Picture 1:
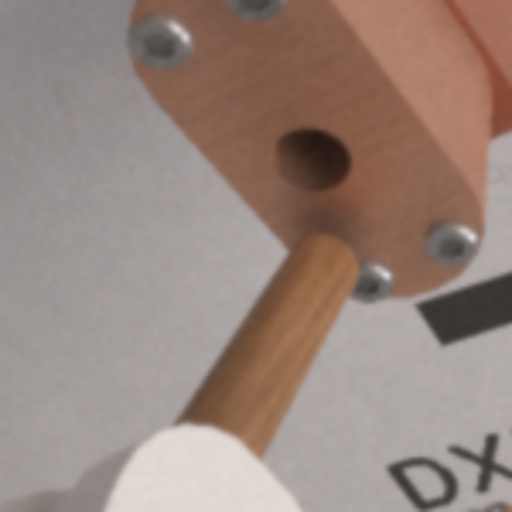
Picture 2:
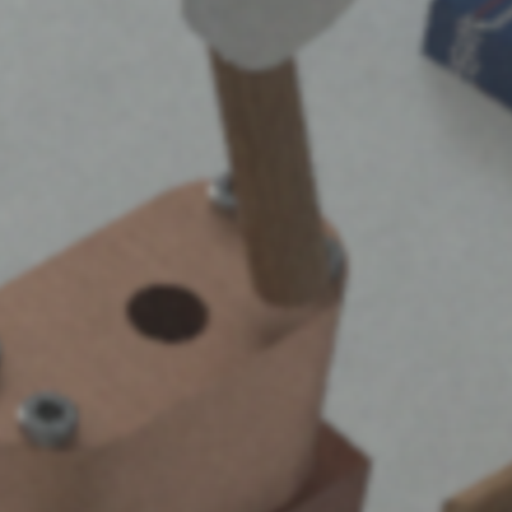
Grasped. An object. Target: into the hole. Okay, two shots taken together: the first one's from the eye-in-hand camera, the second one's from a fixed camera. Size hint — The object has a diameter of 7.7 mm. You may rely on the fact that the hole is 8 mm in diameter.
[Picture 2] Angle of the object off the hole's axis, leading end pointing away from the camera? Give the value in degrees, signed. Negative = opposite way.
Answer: 11

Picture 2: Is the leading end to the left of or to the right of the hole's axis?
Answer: Right

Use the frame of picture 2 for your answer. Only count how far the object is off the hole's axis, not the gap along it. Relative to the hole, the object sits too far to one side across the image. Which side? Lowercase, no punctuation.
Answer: right

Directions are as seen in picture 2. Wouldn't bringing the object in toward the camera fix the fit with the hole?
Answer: Yes

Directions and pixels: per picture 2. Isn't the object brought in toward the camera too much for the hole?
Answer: No

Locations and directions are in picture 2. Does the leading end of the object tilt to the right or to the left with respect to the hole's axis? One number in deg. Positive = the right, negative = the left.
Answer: 12

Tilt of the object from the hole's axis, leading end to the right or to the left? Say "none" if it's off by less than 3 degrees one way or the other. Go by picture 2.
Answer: Right
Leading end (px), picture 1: (322, 267)
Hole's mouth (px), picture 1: (312, 160)
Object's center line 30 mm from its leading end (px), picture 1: (229, 423)
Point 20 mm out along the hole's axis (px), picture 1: (281, 292)
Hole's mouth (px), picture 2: (167, 313)
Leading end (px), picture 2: (290, 275)
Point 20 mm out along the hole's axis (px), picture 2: (191, 159)
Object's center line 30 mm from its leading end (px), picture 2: (256, 80)
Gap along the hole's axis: 3.2 mm
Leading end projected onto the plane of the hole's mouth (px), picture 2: (285, 298)
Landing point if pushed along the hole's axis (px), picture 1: (326, 248)

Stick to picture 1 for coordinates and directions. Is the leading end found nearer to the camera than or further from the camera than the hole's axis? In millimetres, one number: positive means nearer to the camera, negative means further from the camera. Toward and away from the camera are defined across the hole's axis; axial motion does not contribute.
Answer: -11.2

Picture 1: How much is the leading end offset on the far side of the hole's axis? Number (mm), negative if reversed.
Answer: 11.2

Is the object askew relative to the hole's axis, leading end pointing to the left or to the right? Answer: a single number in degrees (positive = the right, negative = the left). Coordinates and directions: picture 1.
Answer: 10

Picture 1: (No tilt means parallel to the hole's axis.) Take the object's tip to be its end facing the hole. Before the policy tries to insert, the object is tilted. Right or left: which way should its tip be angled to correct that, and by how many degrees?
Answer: Left, 10 degrees
